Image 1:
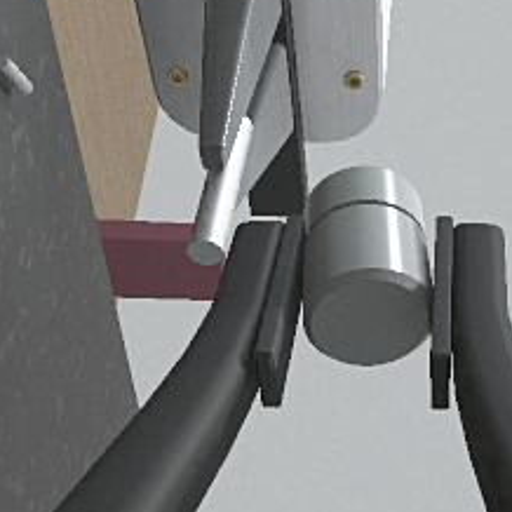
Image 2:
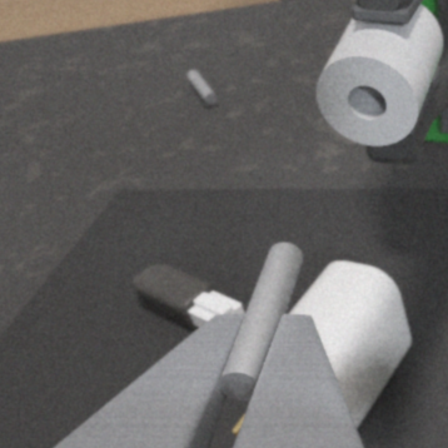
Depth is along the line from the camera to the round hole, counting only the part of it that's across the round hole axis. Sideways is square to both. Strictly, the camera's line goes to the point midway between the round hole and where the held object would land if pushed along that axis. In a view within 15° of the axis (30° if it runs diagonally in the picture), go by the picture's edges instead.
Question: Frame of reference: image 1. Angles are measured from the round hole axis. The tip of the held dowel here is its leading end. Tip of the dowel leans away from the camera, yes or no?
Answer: Yes
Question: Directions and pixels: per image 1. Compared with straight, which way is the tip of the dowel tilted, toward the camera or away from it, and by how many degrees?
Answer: Away from the camera, 7.9°
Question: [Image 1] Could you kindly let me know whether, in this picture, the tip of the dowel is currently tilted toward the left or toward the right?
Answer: The tip is tilted toward the left.
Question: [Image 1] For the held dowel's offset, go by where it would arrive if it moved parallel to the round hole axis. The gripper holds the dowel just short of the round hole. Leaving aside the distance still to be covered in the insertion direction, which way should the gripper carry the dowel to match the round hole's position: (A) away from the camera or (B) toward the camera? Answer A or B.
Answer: B
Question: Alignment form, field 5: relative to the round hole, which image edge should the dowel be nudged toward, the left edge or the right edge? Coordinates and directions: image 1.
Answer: Right edge
